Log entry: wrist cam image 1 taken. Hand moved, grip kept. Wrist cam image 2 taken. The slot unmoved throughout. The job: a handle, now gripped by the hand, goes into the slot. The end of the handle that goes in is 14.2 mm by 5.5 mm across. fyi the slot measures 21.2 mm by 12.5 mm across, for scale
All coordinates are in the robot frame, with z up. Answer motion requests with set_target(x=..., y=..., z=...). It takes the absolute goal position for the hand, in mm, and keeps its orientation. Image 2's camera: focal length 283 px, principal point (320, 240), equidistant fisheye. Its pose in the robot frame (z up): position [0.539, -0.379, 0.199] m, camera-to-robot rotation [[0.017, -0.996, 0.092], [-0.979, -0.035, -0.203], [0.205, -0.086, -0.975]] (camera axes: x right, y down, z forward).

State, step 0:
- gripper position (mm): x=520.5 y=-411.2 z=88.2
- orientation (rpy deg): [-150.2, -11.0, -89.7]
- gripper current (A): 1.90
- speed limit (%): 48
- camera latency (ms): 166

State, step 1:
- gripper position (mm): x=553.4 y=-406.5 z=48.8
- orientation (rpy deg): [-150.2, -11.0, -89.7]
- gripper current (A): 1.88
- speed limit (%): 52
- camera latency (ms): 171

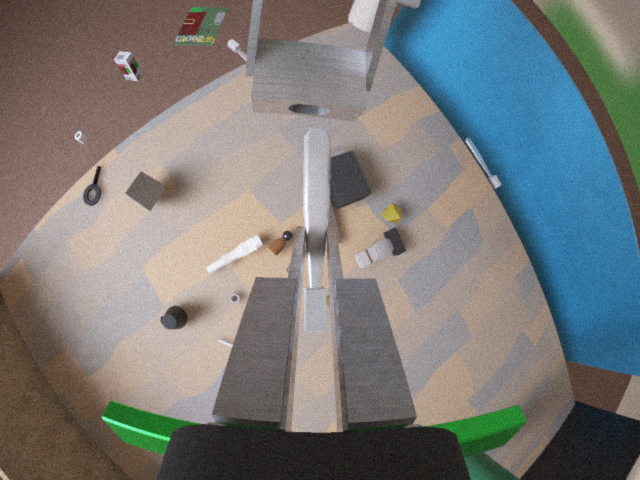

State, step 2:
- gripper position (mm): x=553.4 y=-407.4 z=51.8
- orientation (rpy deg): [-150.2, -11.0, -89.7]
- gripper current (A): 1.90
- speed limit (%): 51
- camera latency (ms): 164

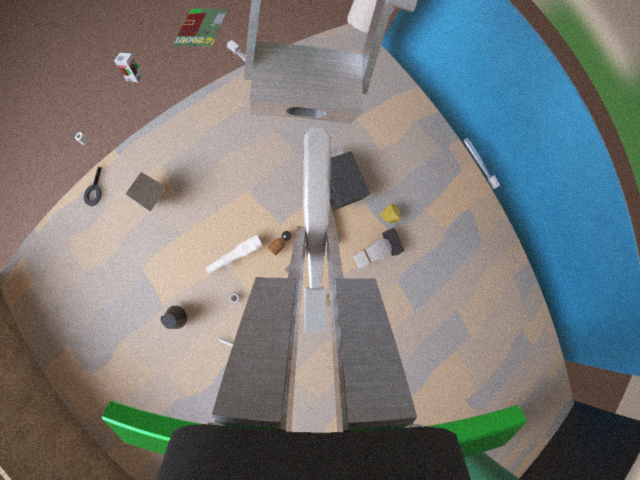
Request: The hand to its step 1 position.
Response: set_target(x=553.4, y=-406.5, z=48.8)
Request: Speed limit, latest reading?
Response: 51%
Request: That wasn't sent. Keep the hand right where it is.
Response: set_target(x=553.4, y=-407.4, z=51.8)
